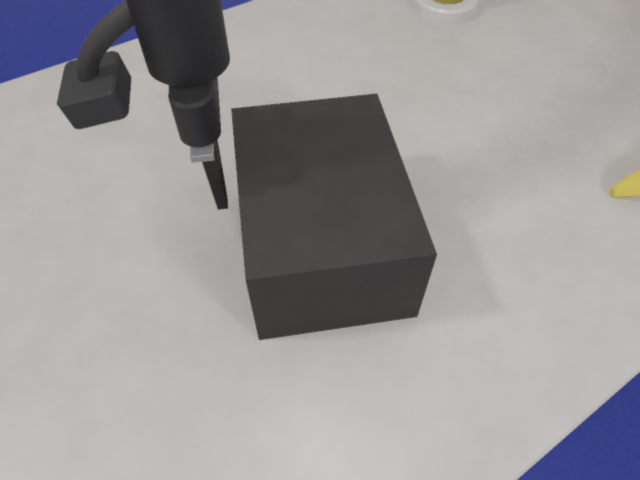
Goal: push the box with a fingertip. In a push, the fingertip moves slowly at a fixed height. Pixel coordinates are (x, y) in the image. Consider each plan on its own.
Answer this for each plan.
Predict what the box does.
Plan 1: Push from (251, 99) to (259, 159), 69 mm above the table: It slides, and turns counterclockwise by about 15° (seen from above).
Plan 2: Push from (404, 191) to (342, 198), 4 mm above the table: It slides, and turns counterclockwise by about 10° (seen from above).
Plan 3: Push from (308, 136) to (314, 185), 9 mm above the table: It slides along with almost no turn.
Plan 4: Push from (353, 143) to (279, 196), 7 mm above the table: It slides, and turns counterclockwise by about 20° (seen from above).
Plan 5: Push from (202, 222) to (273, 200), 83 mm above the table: It slides along with almost no turn.
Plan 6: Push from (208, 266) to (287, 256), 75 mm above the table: It slides, and turns counterclockwise by about 15° (seen from above).
